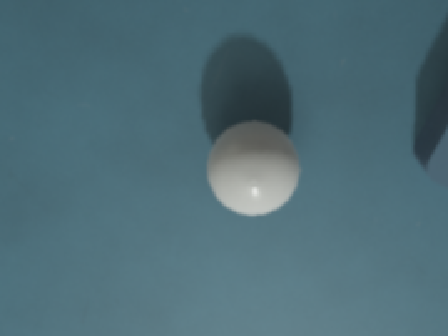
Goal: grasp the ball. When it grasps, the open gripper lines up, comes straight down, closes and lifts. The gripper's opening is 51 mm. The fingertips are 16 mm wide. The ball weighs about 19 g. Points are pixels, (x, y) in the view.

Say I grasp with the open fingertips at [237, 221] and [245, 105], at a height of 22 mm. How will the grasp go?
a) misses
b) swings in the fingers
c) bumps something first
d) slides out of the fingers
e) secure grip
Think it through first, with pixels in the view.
Way in: clear.
The fingers overlap it by 18 mm from their tips.
Width at the pads: 38 mm
Once gripped, the pads press on it about 10° from head-on.
Weight: about 19 g
Center of mass: [253, 168], 5 mm horizontally from the middle of where it's gripped
The pads can hold that.
Answer: e
